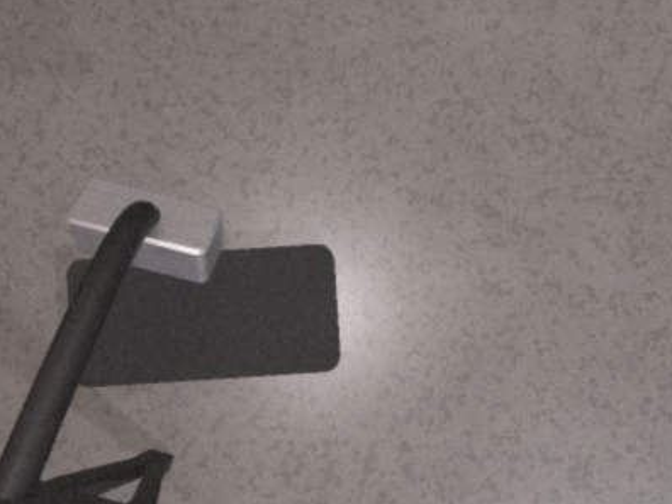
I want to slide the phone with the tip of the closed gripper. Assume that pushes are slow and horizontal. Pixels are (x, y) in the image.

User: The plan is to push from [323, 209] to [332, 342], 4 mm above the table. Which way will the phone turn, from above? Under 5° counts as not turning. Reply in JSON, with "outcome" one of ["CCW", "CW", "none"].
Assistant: {"outcome": "CW"}
